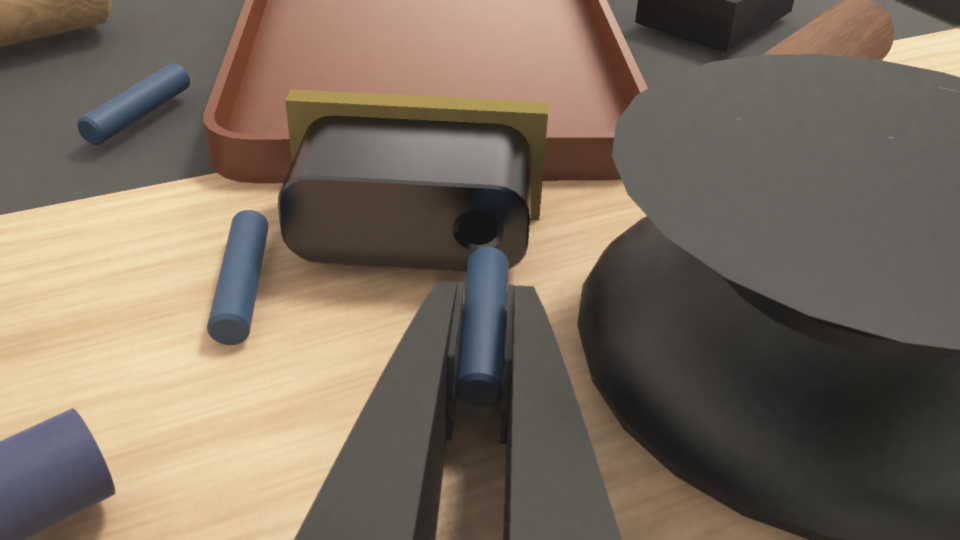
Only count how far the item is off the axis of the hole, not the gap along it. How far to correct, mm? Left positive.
2.5 mm
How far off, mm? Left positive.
-2.5 mm
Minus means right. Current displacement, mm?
-2.5 mm
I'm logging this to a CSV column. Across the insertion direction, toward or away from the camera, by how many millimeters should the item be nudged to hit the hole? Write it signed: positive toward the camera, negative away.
1.6
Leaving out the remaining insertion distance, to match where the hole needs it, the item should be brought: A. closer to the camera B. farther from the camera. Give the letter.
A
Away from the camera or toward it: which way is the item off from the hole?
away
